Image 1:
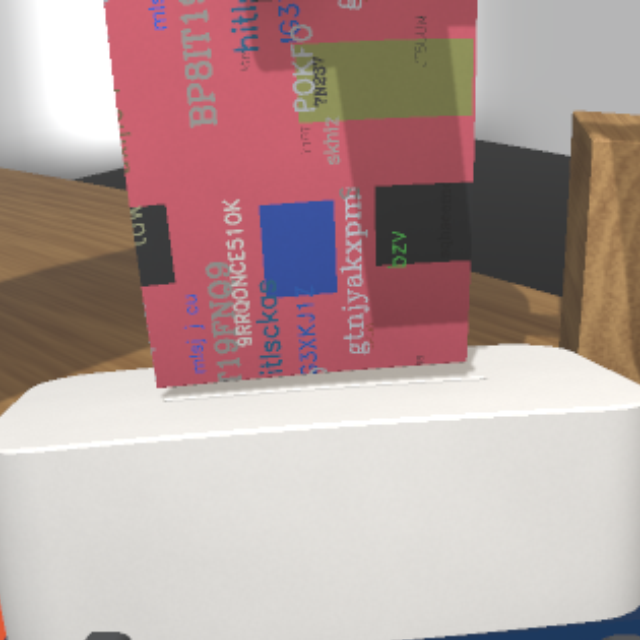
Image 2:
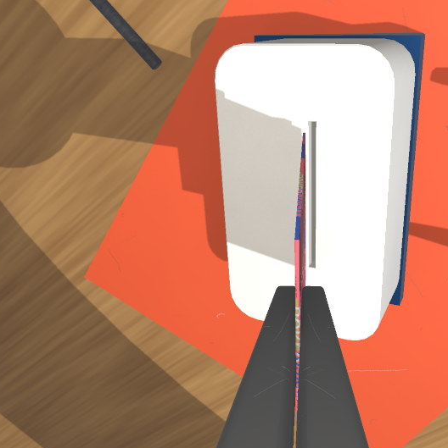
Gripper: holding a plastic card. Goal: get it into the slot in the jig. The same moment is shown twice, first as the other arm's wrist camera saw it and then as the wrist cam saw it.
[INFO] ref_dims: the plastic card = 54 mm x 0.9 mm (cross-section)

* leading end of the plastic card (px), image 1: x=312, y=373
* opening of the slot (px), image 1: x=327, y=387
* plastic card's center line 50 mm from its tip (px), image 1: x=297, y=89
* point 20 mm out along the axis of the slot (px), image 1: x=320, y=272
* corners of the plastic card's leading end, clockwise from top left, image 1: x=165, y=385, x=457, y=360, x=458, y=363, x=165, y=388
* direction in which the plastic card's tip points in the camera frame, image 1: [0.03, 0.76, 0.65]
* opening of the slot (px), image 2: x=311, y=199
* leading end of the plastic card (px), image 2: x=304, y=206
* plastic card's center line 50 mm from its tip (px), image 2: x=301, y=273
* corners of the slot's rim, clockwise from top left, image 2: x=307, y=121, x=315, y=121, x=315, y=268, x=308, y=267
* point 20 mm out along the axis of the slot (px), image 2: x=290, y=218
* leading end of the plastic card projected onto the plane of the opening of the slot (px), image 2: x=306, y=204
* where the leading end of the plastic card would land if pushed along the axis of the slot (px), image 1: x=313, y=386
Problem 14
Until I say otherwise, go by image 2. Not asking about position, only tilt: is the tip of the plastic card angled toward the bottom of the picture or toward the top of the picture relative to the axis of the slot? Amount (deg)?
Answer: up, 0.7°
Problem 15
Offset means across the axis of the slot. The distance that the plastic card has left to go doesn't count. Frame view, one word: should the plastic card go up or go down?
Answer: up
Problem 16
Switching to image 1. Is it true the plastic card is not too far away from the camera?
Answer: No
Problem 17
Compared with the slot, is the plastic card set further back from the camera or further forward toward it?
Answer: Further back
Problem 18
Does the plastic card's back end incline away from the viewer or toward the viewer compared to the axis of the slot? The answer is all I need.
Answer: toward
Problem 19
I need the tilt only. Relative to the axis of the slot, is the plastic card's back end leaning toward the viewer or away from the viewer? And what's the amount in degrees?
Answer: toward, 20.6°
